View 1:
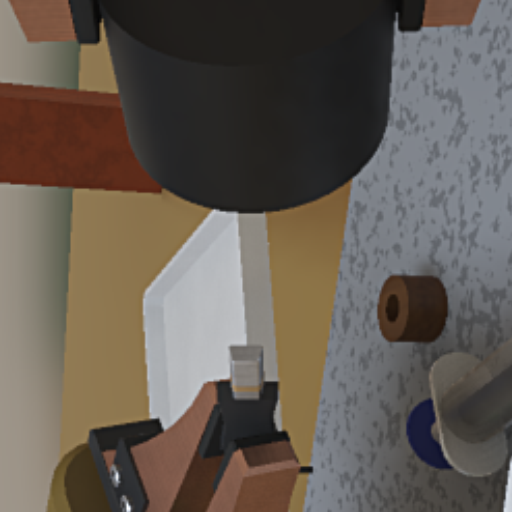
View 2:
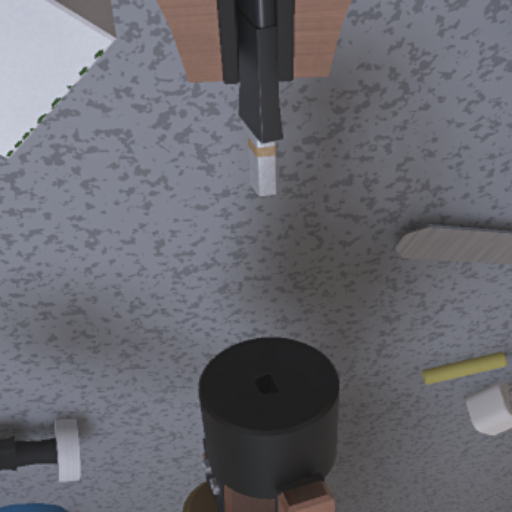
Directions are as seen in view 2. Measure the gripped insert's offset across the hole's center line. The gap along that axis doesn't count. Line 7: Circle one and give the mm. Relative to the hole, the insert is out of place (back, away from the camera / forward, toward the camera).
Forward, toward the camera, 3.7 mm
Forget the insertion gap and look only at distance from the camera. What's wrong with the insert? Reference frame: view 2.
Too close to the camera.
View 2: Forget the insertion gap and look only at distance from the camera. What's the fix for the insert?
Move it away from the camera.
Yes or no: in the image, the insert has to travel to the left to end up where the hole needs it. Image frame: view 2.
Yes
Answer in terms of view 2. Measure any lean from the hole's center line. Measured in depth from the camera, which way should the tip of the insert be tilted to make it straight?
Toward the camera
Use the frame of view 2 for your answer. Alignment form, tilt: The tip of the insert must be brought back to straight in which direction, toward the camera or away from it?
The tip must be brought back 2° toward the camera.
